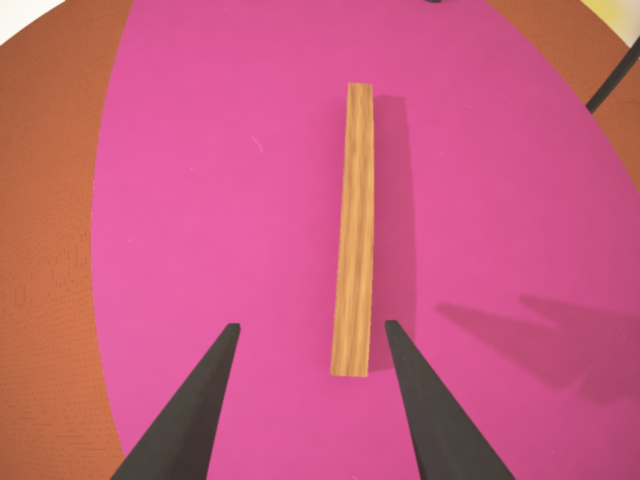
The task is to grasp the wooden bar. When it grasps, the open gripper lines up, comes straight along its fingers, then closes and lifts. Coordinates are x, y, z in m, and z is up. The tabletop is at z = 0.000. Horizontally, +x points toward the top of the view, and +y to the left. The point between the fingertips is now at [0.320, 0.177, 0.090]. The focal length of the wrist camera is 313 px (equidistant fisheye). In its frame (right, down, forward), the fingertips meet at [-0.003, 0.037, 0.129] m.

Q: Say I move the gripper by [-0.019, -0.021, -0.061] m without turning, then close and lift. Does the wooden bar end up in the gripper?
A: Yes.

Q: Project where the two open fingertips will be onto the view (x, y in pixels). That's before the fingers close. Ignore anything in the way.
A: [298, 365] and [398, 360]

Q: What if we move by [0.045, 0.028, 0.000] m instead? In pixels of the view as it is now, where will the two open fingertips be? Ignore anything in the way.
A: [192, 230] and [319, 227]

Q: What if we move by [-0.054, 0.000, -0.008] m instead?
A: [243, 442] and [382, 441]

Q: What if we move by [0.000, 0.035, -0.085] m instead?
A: [222, 334] and [309, 335]
